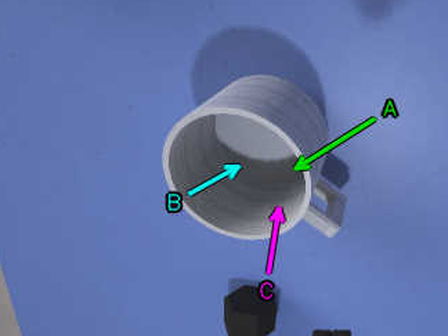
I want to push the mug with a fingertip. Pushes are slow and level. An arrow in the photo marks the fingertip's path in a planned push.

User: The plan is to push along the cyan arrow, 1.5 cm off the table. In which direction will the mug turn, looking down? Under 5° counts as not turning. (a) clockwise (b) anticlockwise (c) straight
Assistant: c
